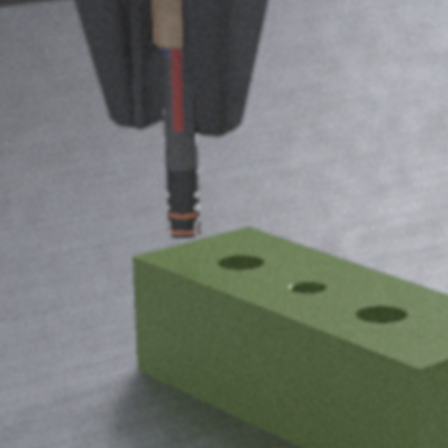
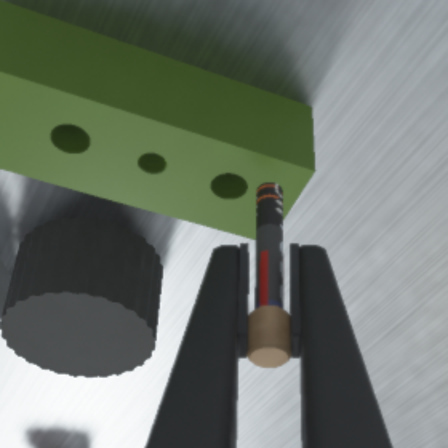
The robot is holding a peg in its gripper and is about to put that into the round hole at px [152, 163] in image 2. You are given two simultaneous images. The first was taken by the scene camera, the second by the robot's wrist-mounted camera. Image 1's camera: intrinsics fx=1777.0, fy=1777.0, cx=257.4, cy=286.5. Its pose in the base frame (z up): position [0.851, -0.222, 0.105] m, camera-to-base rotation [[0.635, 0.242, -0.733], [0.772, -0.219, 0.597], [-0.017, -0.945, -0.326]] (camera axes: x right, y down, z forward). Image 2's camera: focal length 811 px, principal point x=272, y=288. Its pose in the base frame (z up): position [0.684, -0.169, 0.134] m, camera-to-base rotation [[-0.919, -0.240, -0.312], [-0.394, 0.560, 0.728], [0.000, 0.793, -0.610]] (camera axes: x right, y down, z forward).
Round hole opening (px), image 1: x=308, y=287
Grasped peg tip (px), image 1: x=184, y=233
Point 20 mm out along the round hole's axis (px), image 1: x=307, y=156
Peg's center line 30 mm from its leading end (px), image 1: x=178, y=41
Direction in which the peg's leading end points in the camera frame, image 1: [0.02, 0.95, 0.33]
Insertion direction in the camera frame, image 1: [0.02, 0.95, 0.33]
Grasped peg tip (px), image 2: x=269, y=191
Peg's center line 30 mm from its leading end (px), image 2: x=269, y=318
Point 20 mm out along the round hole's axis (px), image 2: x=142, y=242
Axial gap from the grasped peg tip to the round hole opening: 4.5 mm
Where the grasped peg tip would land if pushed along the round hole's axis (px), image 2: x=269, y=175
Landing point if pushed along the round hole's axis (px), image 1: x=185, y=261
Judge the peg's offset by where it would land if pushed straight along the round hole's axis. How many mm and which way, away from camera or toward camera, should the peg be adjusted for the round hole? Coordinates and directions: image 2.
0.6 mm toward the camera.
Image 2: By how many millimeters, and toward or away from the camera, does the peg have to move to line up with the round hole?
0.6 mm toward the camera.
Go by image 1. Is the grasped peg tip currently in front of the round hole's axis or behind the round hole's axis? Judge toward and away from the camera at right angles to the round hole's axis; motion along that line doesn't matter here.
Behind
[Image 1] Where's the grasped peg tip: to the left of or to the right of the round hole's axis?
Left
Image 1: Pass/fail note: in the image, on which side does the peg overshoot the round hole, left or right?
Left
